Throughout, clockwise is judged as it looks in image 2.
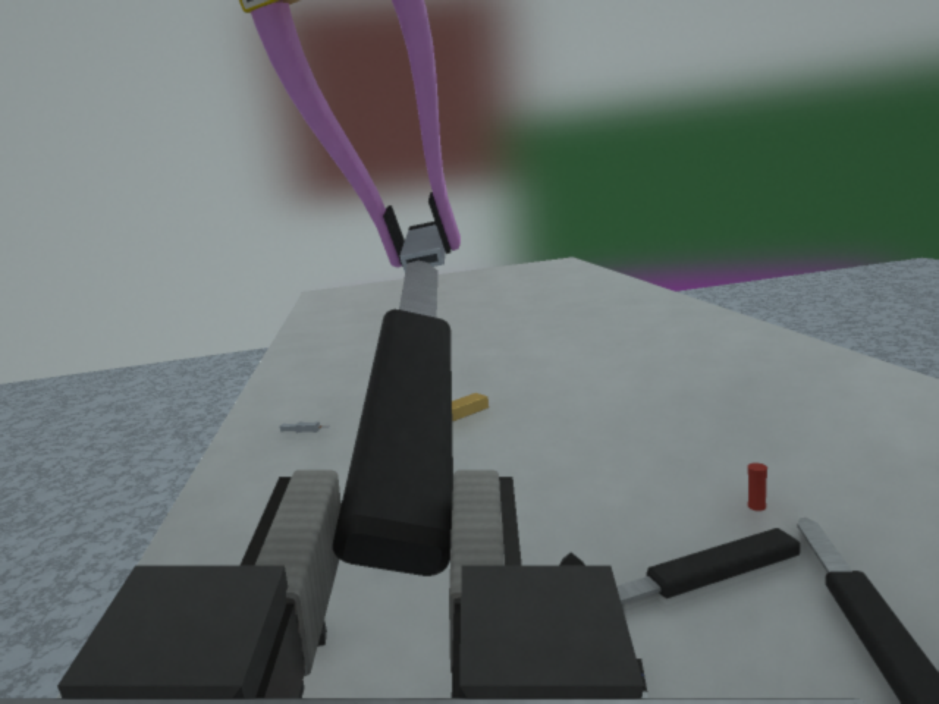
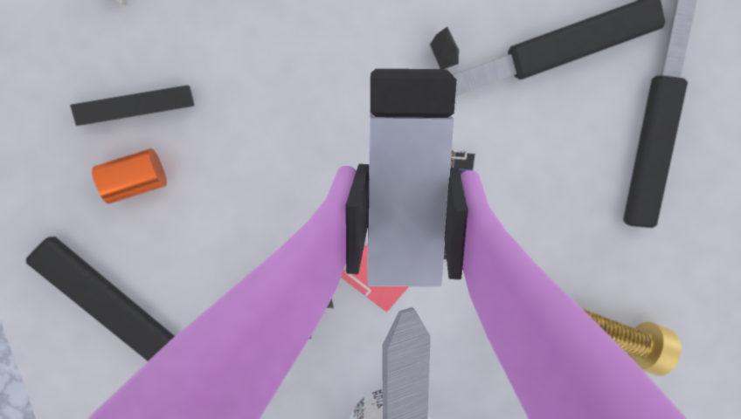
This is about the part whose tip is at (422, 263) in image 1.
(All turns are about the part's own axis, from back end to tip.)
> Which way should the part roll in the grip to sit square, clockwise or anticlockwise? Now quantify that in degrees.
Clockwise, 14°
